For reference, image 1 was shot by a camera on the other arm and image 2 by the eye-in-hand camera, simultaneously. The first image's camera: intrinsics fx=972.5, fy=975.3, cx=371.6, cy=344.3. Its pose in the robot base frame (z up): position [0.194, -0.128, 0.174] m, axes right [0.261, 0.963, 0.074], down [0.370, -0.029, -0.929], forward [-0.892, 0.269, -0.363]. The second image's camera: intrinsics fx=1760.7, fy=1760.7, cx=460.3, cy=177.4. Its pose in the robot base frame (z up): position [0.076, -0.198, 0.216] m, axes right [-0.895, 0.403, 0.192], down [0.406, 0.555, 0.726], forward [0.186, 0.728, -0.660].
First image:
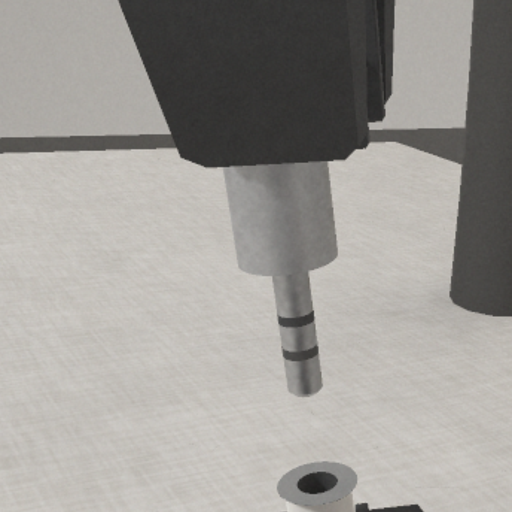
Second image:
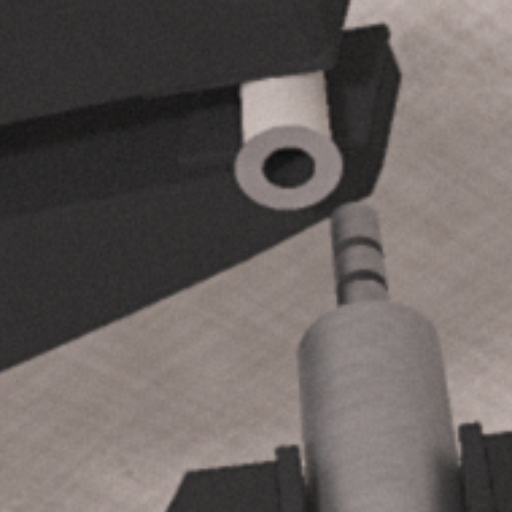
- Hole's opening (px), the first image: (317, 483)
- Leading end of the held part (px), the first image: (305, 391)
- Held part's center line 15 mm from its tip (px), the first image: (286, 248)
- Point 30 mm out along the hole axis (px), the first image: (277, 185)
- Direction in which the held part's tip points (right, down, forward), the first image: [0.09, 0.91, 0.40]
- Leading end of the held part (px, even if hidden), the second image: (353, 216)
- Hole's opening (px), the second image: (288, 167)
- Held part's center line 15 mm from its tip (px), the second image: (370, 364)
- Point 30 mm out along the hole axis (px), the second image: (310, 466)
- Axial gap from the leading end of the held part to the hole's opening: 7.9 mm
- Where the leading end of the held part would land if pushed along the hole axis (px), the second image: (345, 149)
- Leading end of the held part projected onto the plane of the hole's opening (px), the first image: (315, 460)
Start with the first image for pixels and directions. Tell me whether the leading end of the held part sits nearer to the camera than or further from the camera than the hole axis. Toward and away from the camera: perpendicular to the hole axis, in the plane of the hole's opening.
Further
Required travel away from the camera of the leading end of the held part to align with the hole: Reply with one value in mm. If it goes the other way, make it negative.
-4.5
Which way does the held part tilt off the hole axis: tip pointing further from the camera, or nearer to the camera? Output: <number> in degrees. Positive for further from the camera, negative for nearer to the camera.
0
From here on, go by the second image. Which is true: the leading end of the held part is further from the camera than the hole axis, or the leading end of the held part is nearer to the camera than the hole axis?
Nearer
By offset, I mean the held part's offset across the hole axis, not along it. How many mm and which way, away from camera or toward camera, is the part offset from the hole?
1.2 mm toward the camera.
